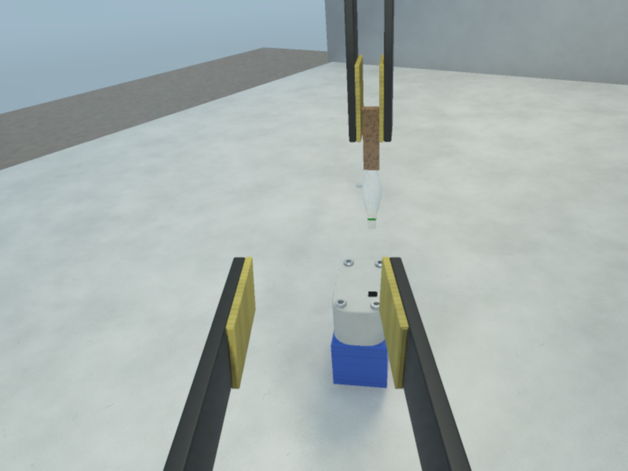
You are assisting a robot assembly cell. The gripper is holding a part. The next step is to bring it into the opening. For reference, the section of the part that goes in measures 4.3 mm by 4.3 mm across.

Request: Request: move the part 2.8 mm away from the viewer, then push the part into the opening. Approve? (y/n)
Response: No. That move goes the wrong way. Move the part 2.8 mm toward the viewer. Then guide it straight in.

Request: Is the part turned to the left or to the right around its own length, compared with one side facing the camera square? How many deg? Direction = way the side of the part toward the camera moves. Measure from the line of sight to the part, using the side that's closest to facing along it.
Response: Unclear from this view: probably between 32° left and 16° right. A closer look or another angle would help.

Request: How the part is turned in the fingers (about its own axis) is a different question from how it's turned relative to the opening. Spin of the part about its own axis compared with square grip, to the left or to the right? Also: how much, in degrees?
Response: Can't tell exactly from this view: probably between 8° left and 40° right. A closer look or another angle would help.
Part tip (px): [372, 227]
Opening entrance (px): [372, 294]
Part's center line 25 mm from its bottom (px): [371, 182]
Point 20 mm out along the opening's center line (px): [372, 263]
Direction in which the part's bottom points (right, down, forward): [0.07, 0.85, 0.52]
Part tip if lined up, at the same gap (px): [371, 229]
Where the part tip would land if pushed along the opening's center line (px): [372, 291]
